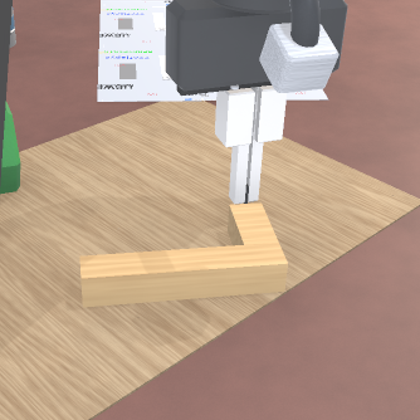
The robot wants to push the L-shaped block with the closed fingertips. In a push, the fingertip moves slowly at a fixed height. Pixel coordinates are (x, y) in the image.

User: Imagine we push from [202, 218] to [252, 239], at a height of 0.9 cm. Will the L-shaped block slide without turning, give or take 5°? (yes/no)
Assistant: no
